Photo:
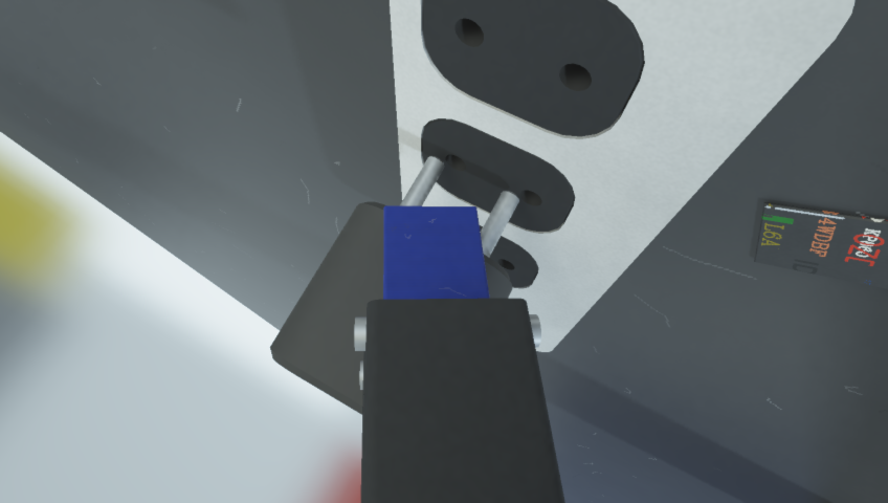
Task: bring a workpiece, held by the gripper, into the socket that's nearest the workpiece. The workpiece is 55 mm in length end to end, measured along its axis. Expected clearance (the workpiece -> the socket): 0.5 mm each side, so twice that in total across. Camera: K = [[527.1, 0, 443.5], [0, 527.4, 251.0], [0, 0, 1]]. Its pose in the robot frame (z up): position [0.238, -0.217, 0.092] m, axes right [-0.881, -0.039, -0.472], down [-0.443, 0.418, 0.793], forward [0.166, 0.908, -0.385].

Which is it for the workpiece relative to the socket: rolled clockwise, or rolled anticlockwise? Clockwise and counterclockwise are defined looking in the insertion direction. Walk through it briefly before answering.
Across its tip, its midline runs from (429, 156) to (520, 198)
Matched to the socket, that would run from (429, 156) to (519, 199)
So it's rolled about 2° anticlockwise
Final answer: anticlockwise
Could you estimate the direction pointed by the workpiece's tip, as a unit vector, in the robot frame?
[-0.01, -0.17, -0.98]
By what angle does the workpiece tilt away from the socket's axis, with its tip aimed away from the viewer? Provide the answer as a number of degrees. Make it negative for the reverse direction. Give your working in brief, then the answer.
If it were straight, the workpiece would be seen about 59° from end-on
It's seen about 69° from end-on
Its rear end leans 69 - 59 = 10° away from the viewer, so its tip points toward the viewer
Final answer: -10
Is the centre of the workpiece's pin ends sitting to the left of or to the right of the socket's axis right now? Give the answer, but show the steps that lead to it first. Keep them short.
Tip at (473, 177), socket at (492, 180)
Gap along the axis ≈ 1.4 mm
Pushed straight in, it lands at (476, 172)
Its miss has a component of 17.5 px to the left
Scale that way ≈ 4.39 px/mm
Offset = 17.5 / 4.39 = 4.0 mm
Final answer: left
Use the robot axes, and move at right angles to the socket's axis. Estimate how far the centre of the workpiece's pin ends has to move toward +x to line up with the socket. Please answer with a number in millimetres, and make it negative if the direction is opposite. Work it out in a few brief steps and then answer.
Move to the right ≈ 4.0 mm, along [-0.98, 0.19, 0.00]
Move away from the viewer ≈ -0.8 mm, along [0.19, 0.98, 0.00]
x: 4.0 × -0.98 + -0.8 × 0.19 = -4.1 mm
Final answer: -4.1
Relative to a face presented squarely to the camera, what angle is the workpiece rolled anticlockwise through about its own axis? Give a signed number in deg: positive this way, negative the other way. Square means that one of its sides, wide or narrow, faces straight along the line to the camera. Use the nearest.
13
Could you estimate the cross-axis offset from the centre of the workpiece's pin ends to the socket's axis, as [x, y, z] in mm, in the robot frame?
[-4.1, 0.0, 0.0]
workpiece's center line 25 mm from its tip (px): (420, 271)
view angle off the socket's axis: 58 deg
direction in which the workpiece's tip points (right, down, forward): [0.48, -0.85, 0.22]
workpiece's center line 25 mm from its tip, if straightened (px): (420, 265)
